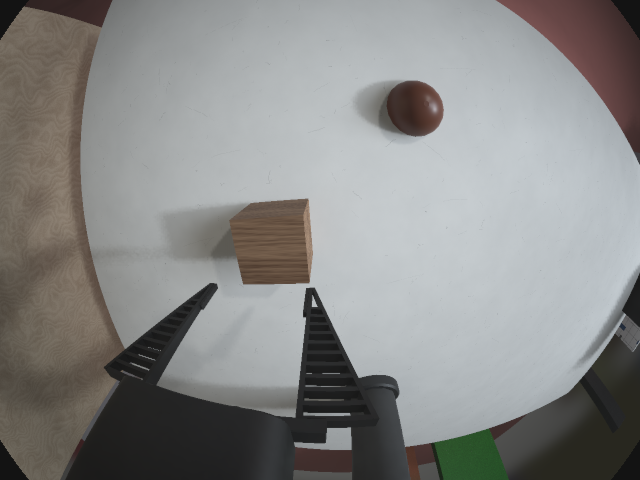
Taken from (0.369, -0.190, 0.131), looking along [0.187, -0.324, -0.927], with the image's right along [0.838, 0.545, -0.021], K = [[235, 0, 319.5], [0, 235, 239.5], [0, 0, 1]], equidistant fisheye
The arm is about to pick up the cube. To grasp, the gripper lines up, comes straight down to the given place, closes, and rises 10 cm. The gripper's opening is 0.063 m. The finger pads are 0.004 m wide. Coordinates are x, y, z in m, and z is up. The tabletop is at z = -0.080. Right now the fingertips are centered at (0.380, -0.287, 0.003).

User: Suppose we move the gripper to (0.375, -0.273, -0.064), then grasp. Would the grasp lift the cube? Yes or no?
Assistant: Yes

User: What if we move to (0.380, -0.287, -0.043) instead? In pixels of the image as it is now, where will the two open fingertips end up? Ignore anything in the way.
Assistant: (238, 257) and (310, 259)

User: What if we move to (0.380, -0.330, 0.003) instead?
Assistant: (202, 320) and (276, 328)
